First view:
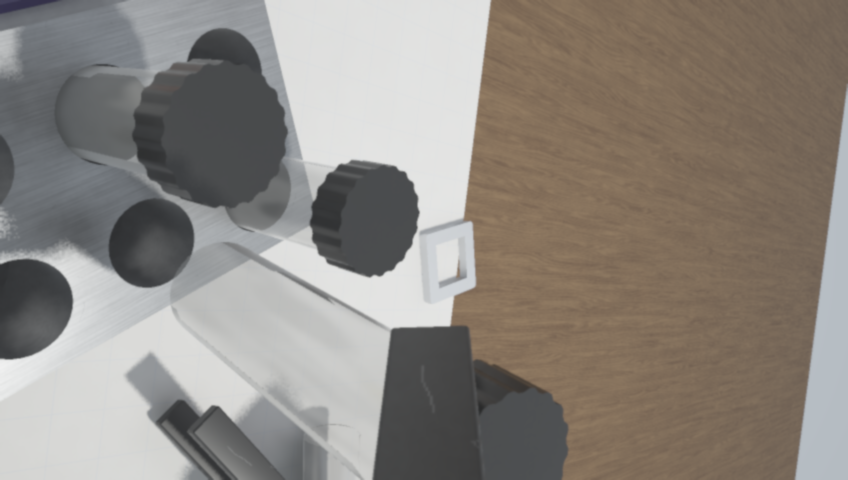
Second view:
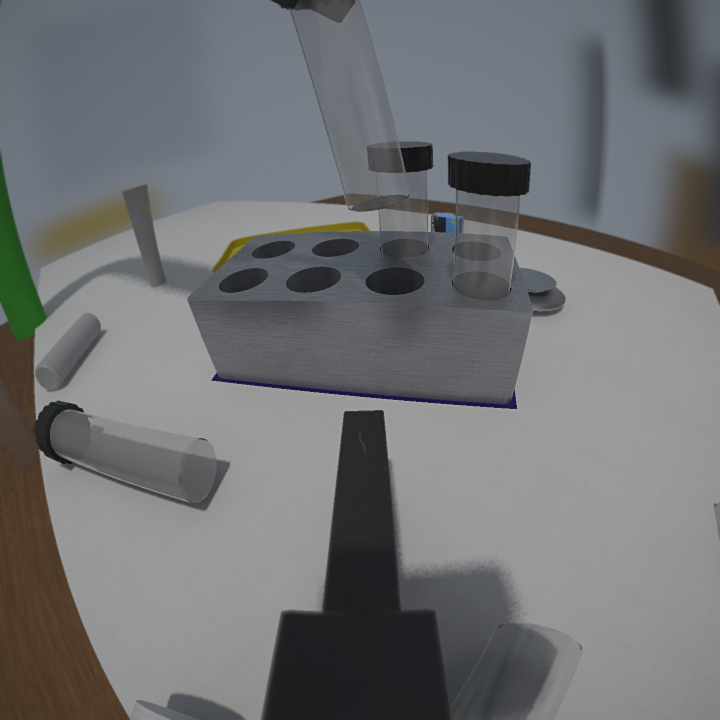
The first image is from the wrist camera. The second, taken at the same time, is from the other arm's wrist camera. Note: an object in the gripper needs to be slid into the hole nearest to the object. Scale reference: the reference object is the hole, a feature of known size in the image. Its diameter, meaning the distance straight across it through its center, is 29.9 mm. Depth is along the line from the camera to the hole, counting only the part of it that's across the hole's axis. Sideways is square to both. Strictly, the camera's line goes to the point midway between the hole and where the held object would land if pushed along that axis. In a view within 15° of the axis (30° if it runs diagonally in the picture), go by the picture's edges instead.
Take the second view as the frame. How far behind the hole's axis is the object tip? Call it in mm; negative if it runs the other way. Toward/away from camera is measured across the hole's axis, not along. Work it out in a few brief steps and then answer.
The second view: leading end at (379, 202), hole at (394, 280)
The first view: leading end at (217, 289), hole at (153, 243)
Let g be the gap along the axis, d the offset away from the second view's camera, and s the offset to the right in the second view
s ≈ -5.1 mm
In the second view it looks 35.5 mm out along the axis: 0.89 g + 0.46 d + 0.01 s = 35.5
In the first view it looks 20.8 mm out along the axis: 0.52 g - 0.7 d + 0.49 s = 20.8
Solving: g = 41.3 mm, d = -2.6 mm
=> -2.6
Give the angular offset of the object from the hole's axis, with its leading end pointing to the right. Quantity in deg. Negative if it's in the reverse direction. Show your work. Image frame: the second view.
Leading end at (379, 202)
50 mm back along its center line: (351, 95)
If it were straight, that would be at (370, 91)
The difference has a component of 19.2 px to the left
At about 2.46 px/mm, that's 19.2 / 2.46 = 7.8 mm
Its rear end leans asin(7.8 / 50) = 9° that way, so its leading end points to the right
=> 9
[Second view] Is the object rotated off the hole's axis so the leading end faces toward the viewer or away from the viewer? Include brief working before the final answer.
If it were straight, the object would be seen about 75° from end-on
It's seen about 77° from end-on
Its rear end leans 77 - 75 = 2° away from the viewer, so its leading end points toward the viewer
=> Toward
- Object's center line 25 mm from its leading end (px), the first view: (258, 317)
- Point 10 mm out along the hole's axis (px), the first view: (169, 249)
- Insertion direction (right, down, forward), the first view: [-0.75, -0.19, 0.63]
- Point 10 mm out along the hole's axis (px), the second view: (394, 262)
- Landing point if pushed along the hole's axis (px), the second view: (384, 283)
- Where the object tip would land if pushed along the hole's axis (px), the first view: (144, 258)
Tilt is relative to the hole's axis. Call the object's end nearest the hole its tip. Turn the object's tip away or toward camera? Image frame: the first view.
toward
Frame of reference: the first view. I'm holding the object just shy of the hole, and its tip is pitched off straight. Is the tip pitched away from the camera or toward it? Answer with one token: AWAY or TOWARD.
AWAY
